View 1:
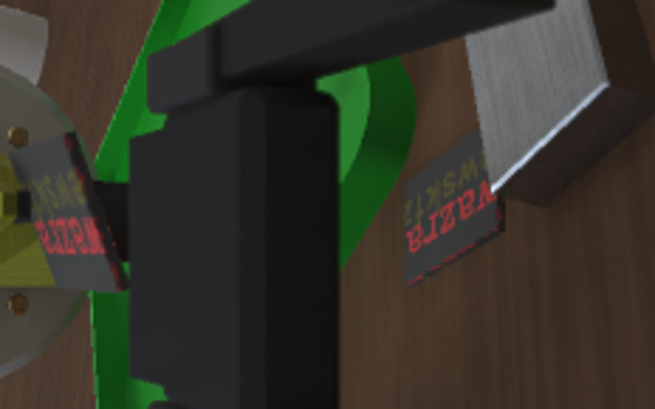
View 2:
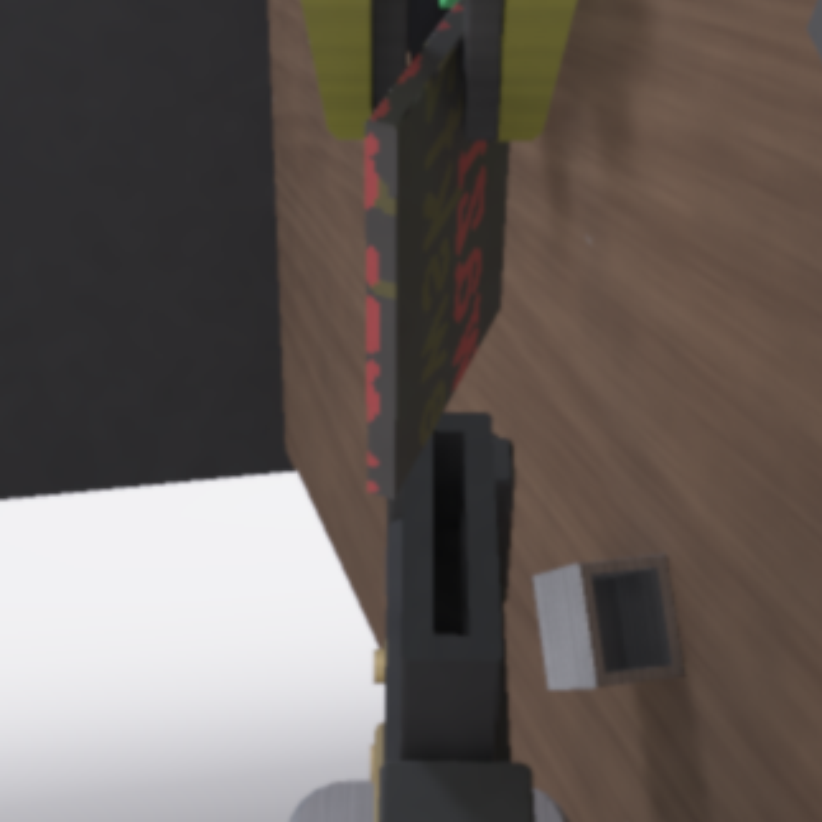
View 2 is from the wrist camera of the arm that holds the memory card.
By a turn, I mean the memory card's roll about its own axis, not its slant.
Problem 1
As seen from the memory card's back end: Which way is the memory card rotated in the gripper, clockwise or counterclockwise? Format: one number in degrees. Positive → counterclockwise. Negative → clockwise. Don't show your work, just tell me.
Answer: -20.7
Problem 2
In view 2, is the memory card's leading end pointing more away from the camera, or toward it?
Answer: away
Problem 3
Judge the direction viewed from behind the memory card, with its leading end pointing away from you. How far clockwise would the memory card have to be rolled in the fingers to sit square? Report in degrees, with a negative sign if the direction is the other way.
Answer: -20.7
